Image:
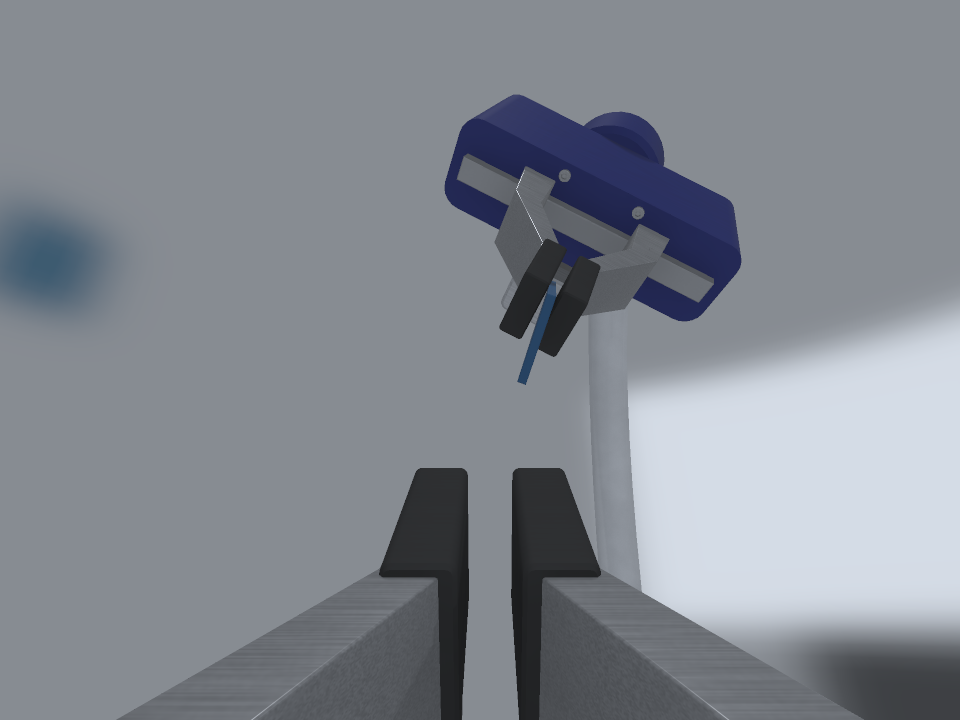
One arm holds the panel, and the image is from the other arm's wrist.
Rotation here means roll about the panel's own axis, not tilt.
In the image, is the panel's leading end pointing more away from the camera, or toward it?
toward
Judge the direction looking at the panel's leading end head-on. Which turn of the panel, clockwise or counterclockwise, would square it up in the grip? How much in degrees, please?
9 deg clockwise
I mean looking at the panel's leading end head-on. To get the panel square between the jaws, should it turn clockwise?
yes
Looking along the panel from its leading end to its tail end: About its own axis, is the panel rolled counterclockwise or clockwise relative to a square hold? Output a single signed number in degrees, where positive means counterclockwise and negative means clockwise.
9
